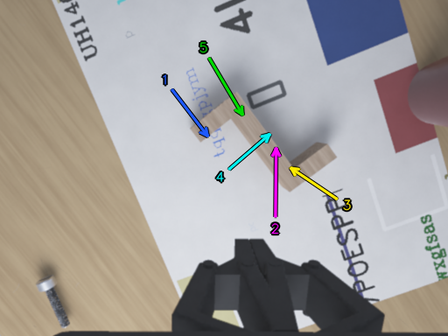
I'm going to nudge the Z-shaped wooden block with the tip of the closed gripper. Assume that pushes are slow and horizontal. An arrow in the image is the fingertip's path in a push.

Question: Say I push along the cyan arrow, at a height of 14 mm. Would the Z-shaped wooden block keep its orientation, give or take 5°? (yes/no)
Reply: yes
